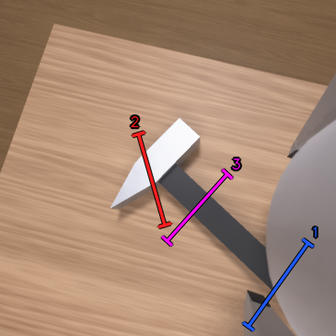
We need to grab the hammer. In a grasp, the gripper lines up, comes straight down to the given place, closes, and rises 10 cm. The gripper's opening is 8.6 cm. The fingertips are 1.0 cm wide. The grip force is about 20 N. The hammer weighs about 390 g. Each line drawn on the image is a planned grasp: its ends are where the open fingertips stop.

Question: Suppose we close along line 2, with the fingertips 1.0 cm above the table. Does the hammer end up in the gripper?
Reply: Yes.
